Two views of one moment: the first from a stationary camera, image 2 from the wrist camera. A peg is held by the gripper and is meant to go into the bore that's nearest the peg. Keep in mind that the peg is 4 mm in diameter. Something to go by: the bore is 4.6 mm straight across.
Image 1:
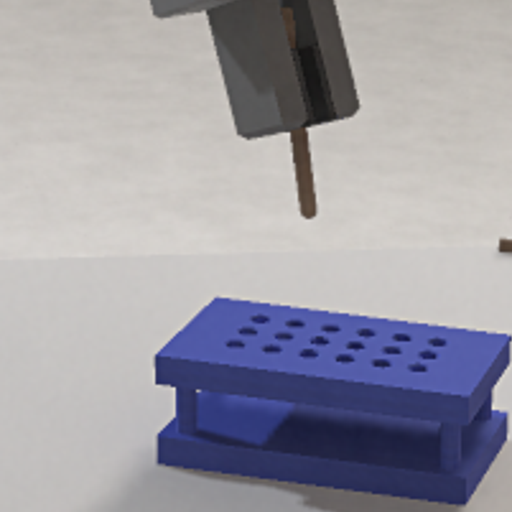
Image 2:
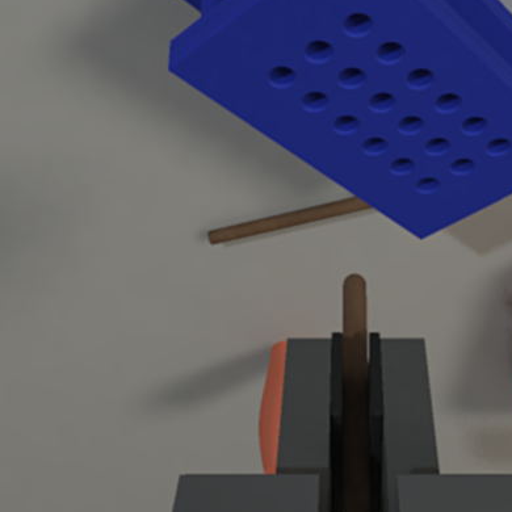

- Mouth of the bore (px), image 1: (308, 353)
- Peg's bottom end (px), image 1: (309, 218)
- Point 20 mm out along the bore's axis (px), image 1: (309, 273)
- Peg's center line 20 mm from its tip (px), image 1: (298, 133)
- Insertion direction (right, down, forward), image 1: [-0.09, 0.90, 0.42]
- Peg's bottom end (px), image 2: (354, 276)
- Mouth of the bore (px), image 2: (345, 125)
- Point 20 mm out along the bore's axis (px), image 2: (352, 208)
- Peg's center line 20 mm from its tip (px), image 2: (355, 373)
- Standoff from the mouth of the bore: 33.8 mm
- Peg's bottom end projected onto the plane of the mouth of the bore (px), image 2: (343, 128)
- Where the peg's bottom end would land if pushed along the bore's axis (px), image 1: (309, 355)
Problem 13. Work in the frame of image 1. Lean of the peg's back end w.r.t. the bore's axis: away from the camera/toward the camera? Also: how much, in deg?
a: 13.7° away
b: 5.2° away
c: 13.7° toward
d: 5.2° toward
b
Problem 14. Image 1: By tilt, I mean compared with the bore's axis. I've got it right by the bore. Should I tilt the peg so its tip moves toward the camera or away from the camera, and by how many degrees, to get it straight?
Tip away from the camera, 5.2°
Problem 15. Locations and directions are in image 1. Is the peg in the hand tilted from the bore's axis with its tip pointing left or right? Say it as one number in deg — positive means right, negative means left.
7.3
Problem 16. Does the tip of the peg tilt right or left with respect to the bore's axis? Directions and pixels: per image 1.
Right
